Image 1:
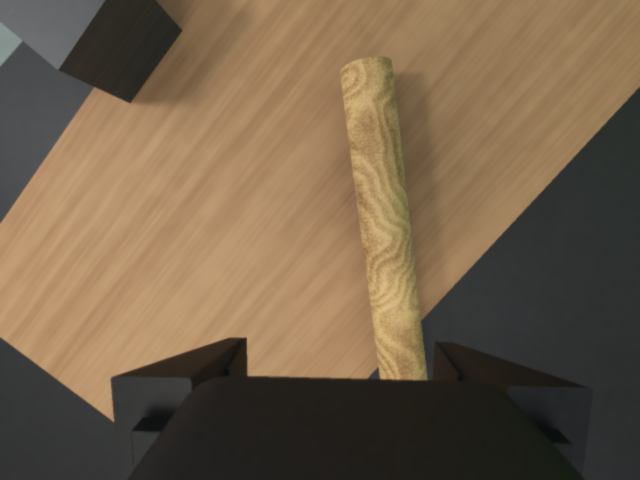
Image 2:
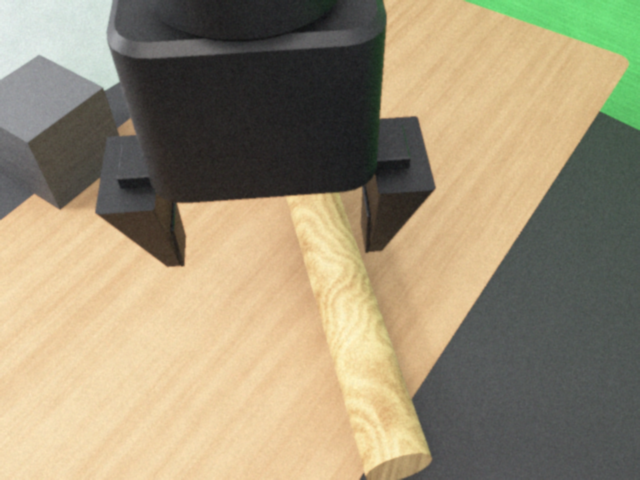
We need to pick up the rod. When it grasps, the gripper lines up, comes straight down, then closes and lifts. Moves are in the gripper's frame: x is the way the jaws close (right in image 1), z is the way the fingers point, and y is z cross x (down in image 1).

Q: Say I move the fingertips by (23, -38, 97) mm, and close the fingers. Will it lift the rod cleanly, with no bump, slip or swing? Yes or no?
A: Yes
